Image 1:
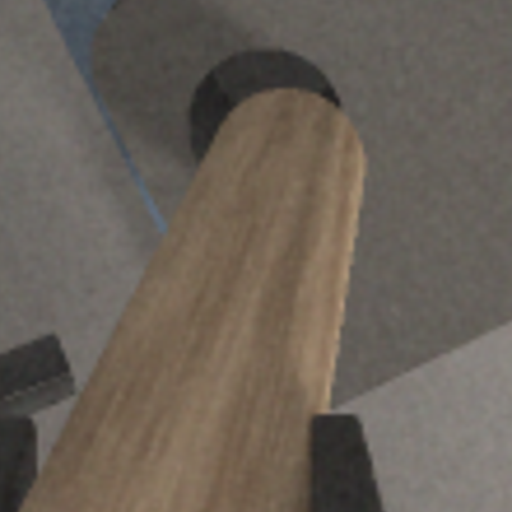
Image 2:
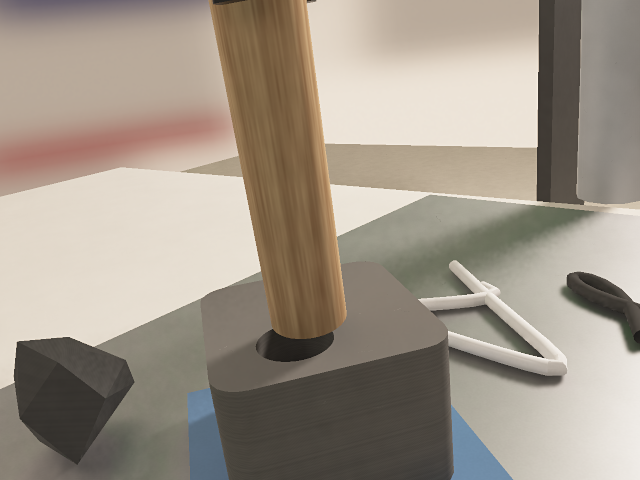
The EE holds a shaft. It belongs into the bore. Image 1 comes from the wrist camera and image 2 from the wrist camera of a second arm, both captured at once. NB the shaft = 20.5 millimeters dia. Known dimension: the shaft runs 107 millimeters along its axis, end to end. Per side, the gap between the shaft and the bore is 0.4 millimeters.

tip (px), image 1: [287, 165]
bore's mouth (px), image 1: [265, 125]
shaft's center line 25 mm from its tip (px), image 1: [265, 231]
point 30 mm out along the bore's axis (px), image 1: [258, 197]
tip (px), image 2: [308, 317]
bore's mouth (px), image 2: [294, 340]
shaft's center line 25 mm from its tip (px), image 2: [295, 232]
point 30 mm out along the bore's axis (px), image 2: [279, 235]
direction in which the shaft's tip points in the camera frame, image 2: [0.13, 0.91, 0.40]
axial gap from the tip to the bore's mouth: 5.4 mm
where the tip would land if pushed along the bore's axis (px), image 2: [311, 335]
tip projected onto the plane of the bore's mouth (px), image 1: [288, 152]
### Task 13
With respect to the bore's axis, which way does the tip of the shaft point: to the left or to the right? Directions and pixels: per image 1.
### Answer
right
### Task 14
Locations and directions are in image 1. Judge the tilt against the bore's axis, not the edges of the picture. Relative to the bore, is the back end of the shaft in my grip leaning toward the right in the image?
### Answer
No
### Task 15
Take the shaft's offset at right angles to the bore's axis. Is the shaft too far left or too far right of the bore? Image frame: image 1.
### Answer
right
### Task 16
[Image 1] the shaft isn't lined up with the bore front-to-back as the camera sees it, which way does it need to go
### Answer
forward, toward the camera
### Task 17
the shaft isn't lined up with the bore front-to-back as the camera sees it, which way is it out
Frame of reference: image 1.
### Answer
back, away from the camera
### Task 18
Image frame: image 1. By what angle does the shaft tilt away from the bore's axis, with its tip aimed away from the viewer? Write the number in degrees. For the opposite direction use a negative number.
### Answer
0
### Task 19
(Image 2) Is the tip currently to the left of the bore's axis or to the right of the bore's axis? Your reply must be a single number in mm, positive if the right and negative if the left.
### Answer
4.6
